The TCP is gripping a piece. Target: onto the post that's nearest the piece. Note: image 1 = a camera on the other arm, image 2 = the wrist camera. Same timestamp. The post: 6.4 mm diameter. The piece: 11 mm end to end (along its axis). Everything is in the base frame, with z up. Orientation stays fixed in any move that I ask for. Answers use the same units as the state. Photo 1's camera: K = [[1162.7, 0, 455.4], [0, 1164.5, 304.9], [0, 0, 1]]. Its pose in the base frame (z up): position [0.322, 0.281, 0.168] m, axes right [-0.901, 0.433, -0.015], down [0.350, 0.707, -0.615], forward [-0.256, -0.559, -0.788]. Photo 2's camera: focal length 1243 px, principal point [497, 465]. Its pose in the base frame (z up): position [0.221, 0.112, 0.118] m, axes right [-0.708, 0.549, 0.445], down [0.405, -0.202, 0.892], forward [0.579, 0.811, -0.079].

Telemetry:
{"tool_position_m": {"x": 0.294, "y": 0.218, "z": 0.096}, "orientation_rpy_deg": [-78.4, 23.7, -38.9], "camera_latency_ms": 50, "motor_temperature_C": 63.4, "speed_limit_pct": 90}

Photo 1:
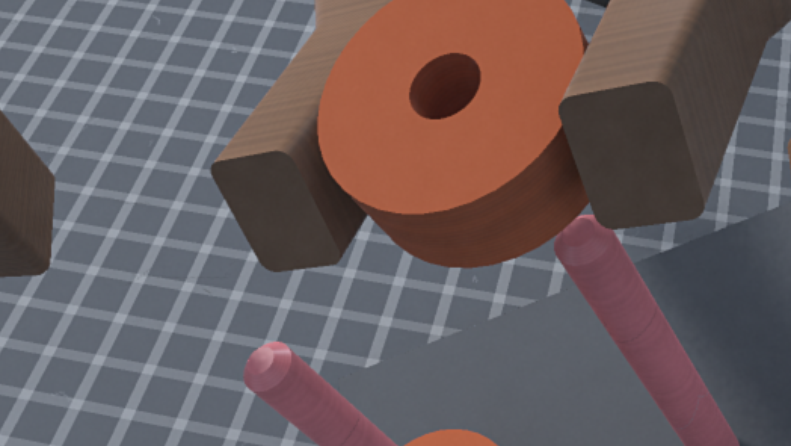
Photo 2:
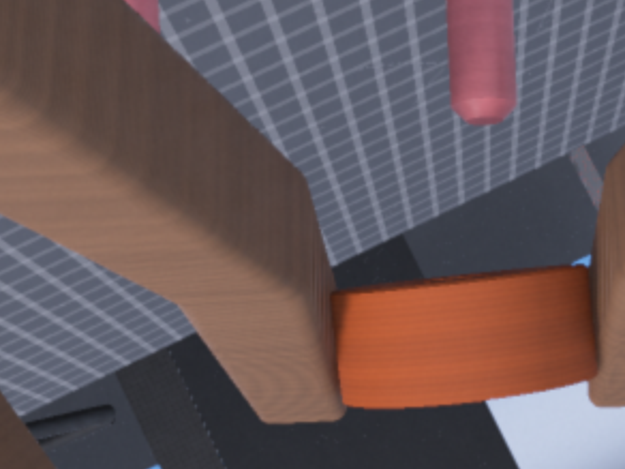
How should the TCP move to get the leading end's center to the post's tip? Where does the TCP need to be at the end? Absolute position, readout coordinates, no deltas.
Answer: {"x": 0.286, "y": 0.222, "z": 0.084}
